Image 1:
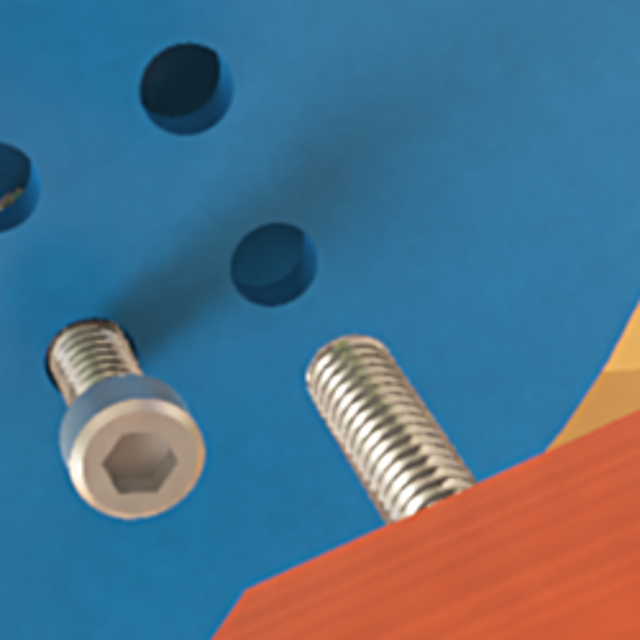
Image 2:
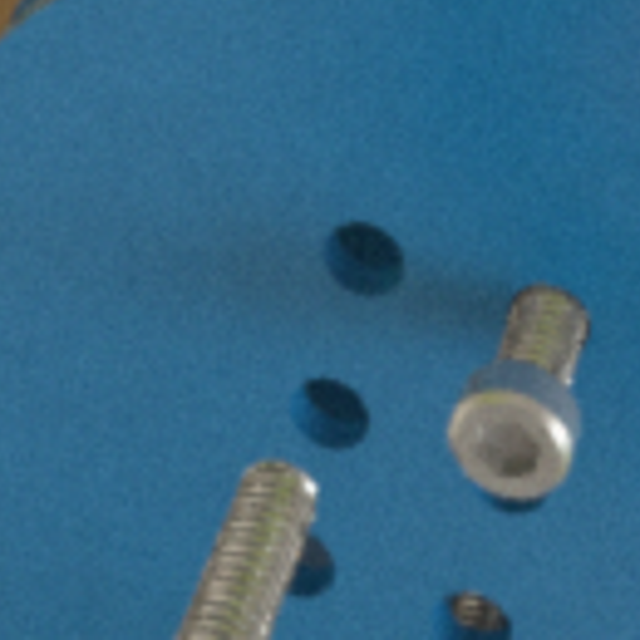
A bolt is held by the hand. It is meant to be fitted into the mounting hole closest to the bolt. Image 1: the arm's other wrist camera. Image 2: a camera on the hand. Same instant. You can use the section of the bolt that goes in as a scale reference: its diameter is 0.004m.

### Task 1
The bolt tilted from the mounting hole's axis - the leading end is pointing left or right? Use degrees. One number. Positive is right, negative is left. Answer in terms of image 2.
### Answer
-1
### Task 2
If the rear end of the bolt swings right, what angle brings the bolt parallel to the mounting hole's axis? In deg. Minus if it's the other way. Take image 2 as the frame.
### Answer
-1
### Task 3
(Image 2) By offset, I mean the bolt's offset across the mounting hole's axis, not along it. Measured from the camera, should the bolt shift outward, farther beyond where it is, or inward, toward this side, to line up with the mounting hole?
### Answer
Inward
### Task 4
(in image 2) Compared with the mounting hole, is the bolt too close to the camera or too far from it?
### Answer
Too far
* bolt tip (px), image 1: (348, 372)
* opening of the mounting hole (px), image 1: (274, 265)
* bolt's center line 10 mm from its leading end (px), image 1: (417, 480)
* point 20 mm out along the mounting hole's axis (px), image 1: (395, 440)
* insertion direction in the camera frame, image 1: [-0.38, -0.49, 0.78]
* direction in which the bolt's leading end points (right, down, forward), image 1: [-0.37, -0.51, 0.78]
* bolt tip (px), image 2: (279, 491)
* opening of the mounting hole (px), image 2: (364, 259)
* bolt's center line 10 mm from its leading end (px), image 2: (228, 623)
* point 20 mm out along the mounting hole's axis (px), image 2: (267, 483)
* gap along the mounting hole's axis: 17.2 mm
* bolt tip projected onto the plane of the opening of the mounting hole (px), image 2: (361, 298)
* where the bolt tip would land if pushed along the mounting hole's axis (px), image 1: (248, 228)
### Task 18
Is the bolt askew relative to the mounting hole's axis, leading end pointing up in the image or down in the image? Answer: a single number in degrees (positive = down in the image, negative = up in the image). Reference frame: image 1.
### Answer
-1
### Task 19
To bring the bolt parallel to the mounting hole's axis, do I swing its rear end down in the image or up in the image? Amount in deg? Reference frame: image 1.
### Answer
up, 1°
